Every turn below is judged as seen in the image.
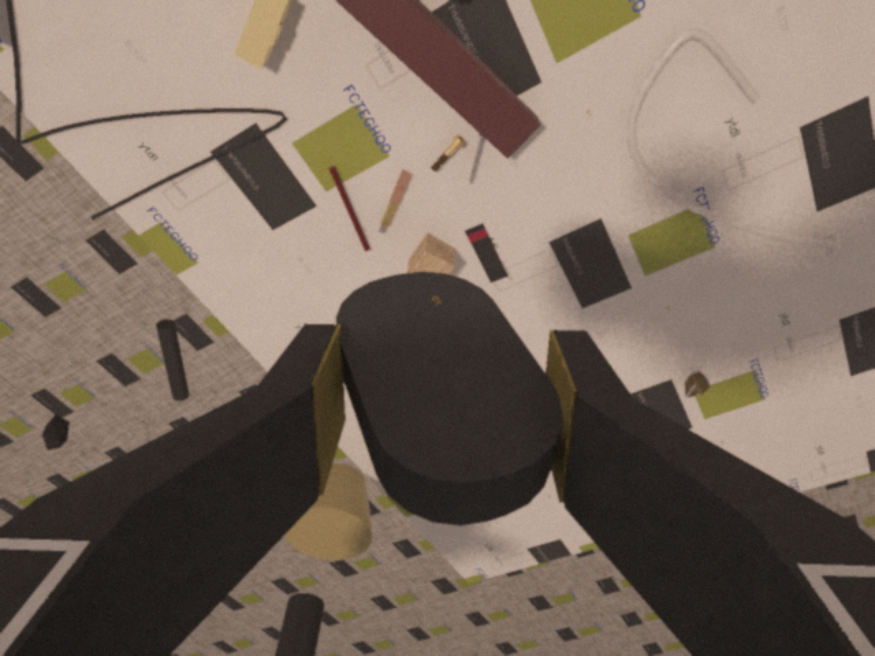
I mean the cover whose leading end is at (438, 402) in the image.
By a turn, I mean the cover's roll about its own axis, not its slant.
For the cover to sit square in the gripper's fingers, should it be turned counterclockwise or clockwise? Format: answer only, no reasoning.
clockwise
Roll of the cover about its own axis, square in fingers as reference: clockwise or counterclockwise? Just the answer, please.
counterclockwise
